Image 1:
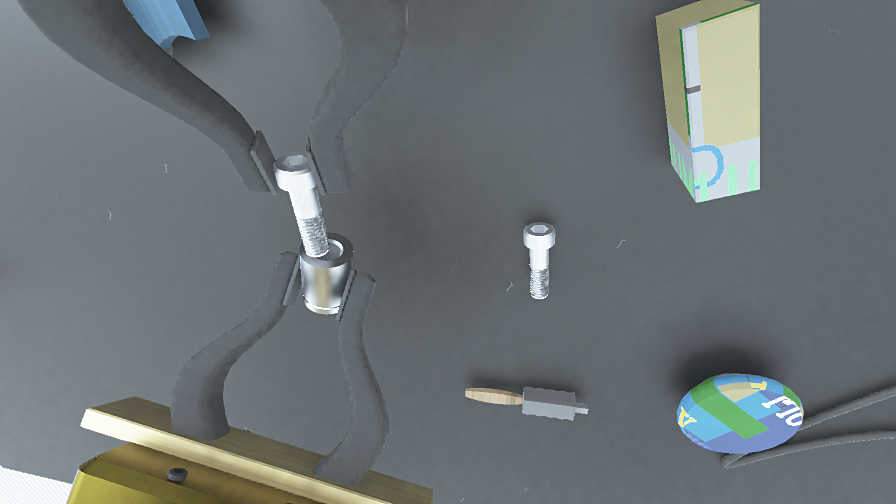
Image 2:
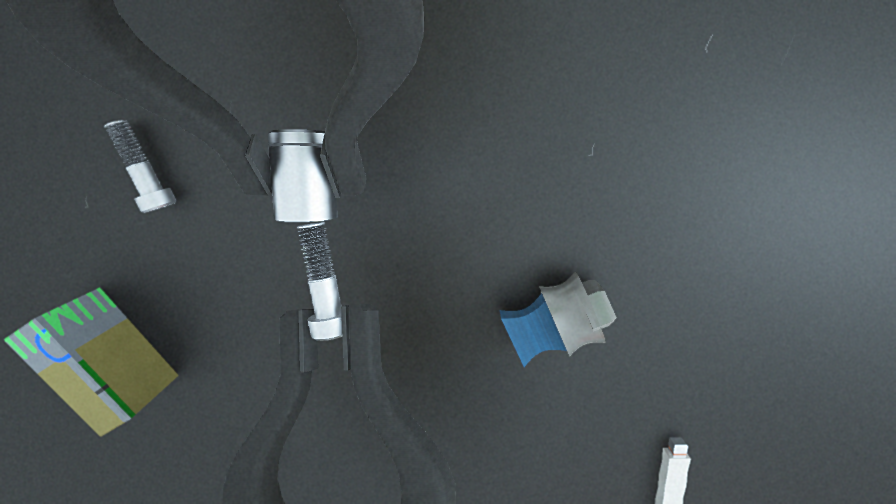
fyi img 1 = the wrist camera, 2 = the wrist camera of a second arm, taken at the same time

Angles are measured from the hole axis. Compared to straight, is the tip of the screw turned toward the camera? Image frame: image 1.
Yes

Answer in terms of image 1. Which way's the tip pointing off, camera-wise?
Toward the camera.

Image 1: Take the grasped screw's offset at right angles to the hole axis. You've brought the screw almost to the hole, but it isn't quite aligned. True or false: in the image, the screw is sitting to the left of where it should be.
True

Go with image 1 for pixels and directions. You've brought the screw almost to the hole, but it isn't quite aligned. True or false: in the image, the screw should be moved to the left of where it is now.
False

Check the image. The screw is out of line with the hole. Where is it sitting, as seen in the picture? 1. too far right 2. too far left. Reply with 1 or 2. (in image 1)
2

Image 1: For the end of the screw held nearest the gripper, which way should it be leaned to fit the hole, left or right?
right

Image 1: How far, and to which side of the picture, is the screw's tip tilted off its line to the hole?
9° to the right

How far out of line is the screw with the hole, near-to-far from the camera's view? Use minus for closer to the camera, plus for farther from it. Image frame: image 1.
-1.4 mm

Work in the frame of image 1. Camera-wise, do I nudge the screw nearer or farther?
farther
